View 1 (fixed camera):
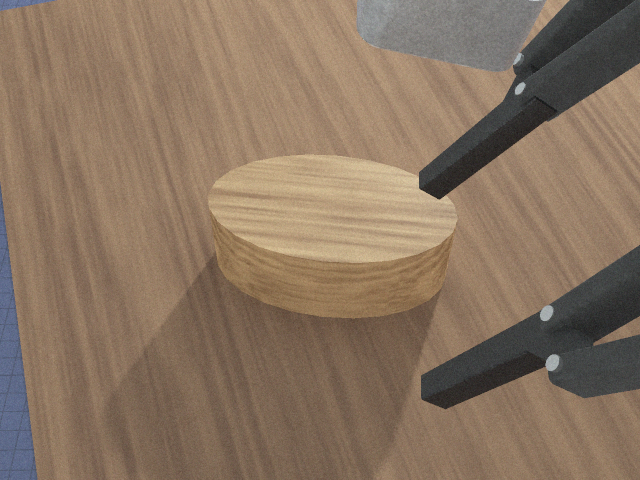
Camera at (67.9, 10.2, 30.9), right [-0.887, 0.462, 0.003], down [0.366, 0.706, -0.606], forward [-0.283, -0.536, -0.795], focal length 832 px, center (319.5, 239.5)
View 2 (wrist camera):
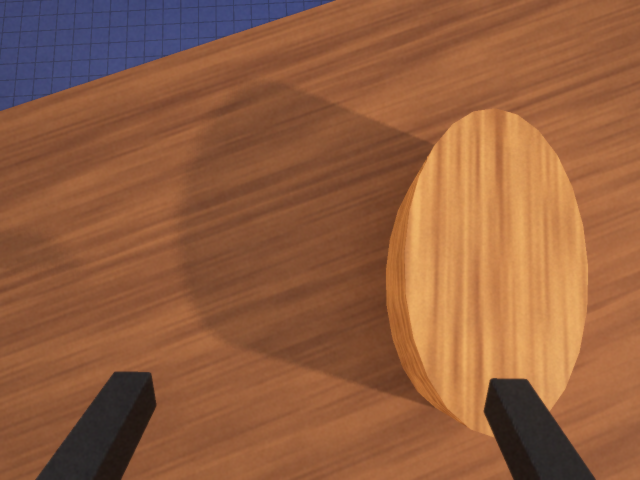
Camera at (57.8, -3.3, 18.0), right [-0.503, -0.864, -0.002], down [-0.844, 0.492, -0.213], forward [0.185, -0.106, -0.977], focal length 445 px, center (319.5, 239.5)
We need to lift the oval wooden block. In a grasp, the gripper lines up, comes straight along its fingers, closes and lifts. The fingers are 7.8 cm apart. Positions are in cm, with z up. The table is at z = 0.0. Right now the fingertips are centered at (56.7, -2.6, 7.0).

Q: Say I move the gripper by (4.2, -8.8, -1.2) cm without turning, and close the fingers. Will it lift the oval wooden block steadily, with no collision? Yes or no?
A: No

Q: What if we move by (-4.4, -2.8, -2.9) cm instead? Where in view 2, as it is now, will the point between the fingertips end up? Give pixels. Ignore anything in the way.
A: (482, 467)

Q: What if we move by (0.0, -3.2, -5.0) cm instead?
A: (398, 327)

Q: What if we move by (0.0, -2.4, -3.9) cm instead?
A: (382, 340)

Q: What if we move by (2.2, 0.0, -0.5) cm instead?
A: (276, 313)

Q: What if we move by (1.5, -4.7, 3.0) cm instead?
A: (497, 206)

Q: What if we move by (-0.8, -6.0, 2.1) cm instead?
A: (600, 281)

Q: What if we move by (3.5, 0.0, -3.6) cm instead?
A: (265, 281)
